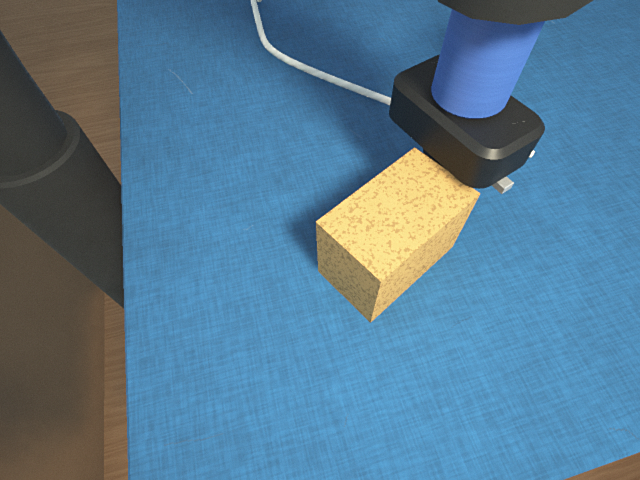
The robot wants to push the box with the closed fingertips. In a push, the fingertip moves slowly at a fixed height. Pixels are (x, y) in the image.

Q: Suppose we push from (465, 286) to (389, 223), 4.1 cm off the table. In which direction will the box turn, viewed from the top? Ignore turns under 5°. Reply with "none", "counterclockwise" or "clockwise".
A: none
